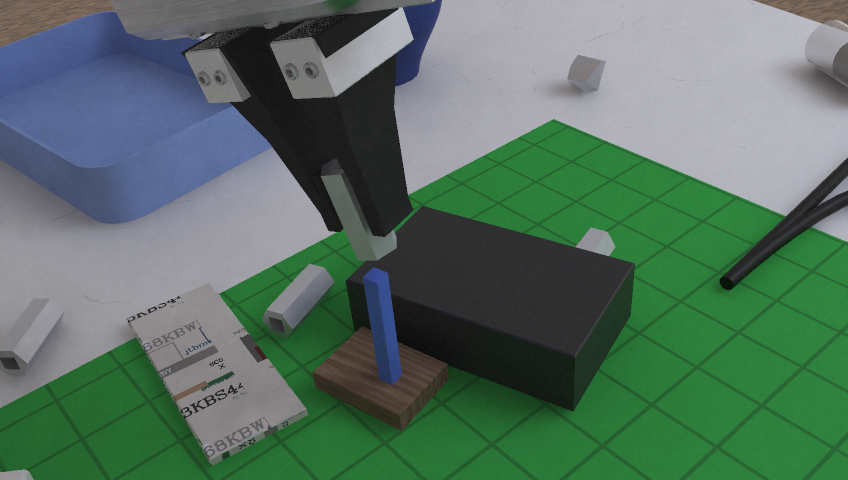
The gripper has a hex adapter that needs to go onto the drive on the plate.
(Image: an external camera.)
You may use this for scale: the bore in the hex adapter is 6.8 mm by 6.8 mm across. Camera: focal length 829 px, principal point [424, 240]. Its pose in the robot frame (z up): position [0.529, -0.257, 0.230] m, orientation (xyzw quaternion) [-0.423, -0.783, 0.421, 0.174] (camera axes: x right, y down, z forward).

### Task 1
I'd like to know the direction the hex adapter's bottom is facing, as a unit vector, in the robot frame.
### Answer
[-0.06, 0.25, -0.97]

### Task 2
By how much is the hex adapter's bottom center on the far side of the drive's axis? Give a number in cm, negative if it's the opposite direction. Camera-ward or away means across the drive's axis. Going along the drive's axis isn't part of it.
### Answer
0.24

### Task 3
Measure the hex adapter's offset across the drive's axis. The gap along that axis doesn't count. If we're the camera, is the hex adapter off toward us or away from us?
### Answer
away from us

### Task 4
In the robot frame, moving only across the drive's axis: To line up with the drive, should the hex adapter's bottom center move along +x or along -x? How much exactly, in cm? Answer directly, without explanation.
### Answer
+x, 0.32 cm

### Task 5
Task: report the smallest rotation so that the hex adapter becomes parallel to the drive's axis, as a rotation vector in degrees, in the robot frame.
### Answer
[-15, -3, 0]

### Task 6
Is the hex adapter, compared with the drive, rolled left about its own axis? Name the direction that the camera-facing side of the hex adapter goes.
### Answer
No

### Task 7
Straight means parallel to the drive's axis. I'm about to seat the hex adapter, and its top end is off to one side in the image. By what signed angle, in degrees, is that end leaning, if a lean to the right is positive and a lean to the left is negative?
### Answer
-13°

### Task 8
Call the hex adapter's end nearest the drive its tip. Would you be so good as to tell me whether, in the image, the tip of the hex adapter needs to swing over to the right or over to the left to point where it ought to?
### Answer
It needs to swing 13° over to the left.

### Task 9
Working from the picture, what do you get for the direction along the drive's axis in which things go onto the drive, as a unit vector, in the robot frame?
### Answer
[0.00, 0.00, -1.00]

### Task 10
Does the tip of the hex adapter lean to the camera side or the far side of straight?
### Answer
It leans to the camera side, by 8°.

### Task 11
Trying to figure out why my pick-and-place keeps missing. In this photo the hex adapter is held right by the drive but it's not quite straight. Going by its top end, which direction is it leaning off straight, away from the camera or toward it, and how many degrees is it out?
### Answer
Away from the camera, 8°
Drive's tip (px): [375, 275]
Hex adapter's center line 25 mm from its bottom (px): [350, 185]
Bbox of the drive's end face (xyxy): [362, 267, 388, 283]
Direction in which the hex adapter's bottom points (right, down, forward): [0.32, 0.82, 0.47]
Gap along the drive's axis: 0.88 cm
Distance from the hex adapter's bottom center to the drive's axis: 0.32 cm
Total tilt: 15°
